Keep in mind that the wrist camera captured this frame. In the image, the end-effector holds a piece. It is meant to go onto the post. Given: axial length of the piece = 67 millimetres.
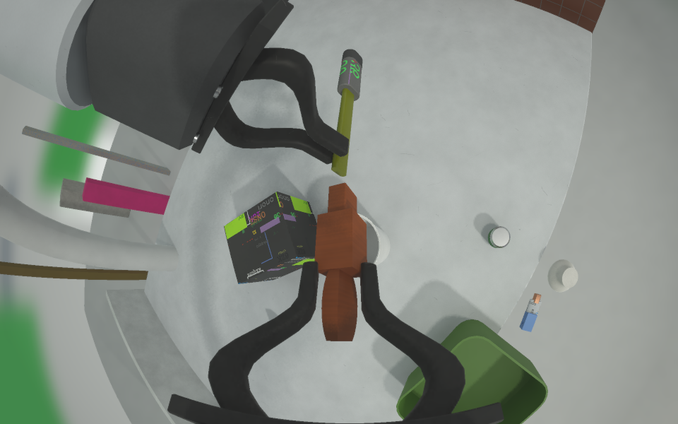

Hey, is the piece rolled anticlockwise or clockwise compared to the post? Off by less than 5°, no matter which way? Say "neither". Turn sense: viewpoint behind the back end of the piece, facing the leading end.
clockwise

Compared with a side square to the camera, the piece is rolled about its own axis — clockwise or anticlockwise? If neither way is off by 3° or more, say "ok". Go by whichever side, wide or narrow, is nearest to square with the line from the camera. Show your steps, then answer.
Across its leading end, its midline runs from (335, 193) to (351, 189)
Square to the camera, that would run from (334, 191) to (352, 192)
So it's rolled about 25° anticlockwise
Final answer: anticlockwise

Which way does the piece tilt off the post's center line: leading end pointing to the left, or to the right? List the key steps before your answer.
Leading end at (343, 191)
50 mm back along its center line: (341, 299)
If it were straight, that would be at (331, 300)
The difference has a component of 8.7 px to the right
At about 2.47 px/mm, that's 8.7 / 2.47 = 3.5 mm
Its back end leans asin(3.5 / 50) = 4° that way, so its leading end points to the left
Final answer: left

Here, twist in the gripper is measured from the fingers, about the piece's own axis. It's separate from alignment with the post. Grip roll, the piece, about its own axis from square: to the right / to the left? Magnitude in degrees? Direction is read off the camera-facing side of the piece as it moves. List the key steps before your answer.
Across its leading end, its midline runs from (335, 193) to (351, 189)
Square in the fingers, that would run from (334, 191) to (352, 192)
So it's rolled about 25° to the left
Final answer: left, 25°

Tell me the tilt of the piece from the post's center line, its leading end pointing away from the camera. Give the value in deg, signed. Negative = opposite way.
6

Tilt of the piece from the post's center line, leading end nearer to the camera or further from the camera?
further
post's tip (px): (338, 172)
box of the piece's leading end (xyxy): [328, 182, 357, 200]
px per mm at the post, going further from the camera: 1.0
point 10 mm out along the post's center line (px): (336, 189)
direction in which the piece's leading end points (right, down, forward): [0.02, -0.88, 0.47]

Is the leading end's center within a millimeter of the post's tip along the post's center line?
no
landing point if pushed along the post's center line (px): (345, 170)
